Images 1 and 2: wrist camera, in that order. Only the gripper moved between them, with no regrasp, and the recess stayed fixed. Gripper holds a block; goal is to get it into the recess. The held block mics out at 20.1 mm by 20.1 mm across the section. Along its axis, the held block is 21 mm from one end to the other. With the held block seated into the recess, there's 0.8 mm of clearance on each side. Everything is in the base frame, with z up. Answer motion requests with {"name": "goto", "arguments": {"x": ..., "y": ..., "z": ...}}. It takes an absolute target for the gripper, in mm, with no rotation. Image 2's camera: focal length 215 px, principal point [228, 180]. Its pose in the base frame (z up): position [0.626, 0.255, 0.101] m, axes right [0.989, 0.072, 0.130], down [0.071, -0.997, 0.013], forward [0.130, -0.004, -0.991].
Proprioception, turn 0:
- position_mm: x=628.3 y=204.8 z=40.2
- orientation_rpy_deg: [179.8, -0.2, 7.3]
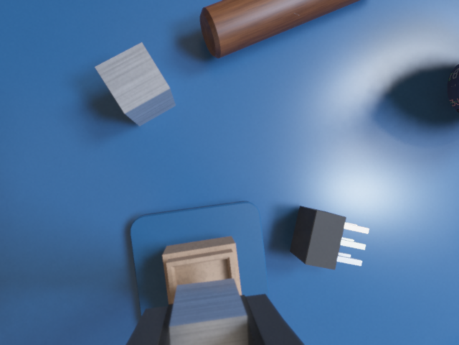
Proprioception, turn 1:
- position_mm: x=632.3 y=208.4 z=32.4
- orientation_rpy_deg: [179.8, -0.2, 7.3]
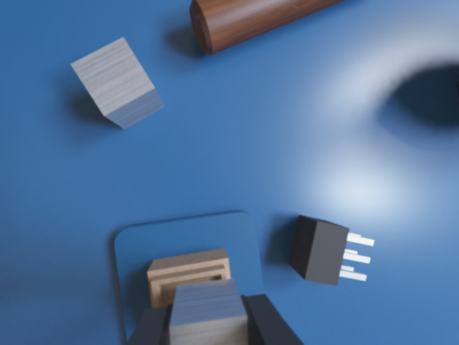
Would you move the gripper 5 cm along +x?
{"name": "goto", "arguments": {"x": 682.3, "y": 208.4, "z": 32.4}}

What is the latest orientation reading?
[179.8, -0.2, 7.3]
